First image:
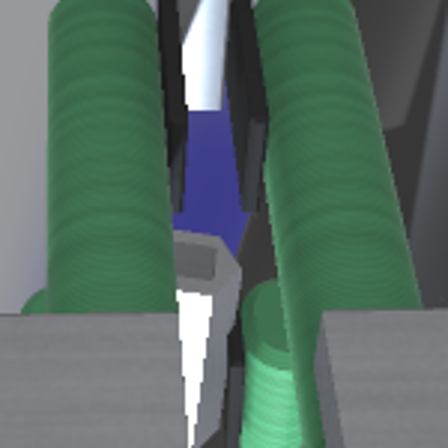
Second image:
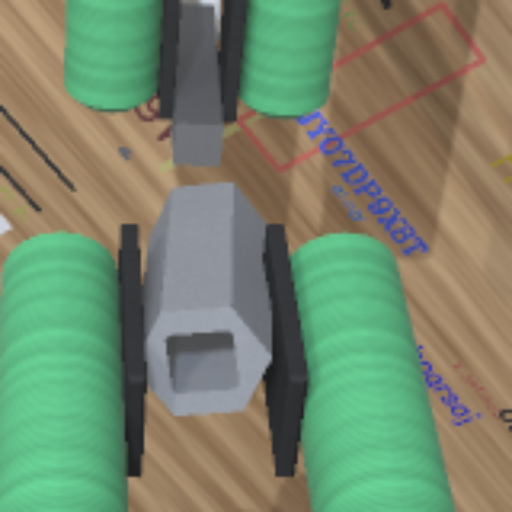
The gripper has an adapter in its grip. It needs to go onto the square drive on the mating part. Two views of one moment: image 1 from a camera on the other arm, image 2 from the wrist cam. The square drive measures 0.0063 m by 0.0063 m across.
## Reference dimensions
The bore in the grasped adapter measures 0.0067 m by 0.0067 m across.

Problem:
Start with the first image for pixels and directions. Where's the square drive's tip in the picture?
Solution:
(195, 92)

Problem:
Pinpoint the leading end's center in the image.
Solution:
(190, 260)

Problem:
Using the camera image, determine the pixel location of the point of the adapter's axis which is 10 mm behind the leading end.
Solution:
(183, 316)

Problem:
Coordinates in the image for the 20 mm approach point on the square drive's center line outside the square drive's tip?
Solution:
(188, 203)

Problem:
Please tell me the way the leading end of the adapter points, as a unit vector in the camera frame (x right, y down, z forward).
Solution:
[0.06, -0.86, -0.51]

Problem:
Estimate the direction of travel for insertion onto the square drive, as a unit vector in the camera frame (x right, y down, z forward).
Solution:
[-0.01, -0.77, -0.63]

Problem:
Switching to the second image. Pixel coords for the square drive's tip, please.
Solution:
(197, 145)

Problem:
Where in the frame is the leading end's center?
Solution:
(208, 230)

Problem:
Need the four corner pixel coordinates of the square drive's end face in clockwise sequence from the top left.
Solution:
(174, 123), (223, 125), (220, 166), (172, 164)

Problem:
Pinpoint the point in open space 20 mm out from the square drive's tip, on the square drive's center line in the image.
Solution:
(202, 233)

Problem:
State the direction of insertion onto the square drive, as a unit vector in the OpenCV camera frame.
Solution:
[0.03, -0.58, 0.82]

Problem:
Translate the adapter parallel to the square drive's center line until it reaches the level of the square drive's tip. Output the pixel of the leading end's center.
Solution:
(201, 114)

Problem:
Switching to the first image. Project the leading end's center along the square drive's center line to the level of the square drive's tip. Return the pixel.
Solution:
(199, 118)

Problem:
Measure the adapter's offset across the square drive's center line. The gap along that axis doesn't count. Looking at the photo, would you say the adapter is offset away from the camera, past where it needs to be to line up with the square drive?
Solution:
No

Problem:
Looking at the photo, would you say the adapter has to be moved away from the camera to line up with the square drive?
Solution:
Yes

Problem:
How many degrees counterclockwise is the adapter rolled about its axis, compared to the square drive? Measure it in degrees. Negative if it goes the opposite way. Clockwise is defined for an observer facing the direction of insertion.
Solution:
10

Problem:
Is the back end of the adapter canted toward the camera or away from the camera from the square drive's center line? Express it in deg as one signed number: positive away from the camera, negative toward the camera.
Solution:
-9

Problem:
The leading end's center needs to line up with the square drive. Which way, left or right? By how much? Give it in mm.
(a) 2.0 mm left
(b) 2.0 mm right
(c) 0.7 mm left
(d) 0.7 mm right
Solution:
c
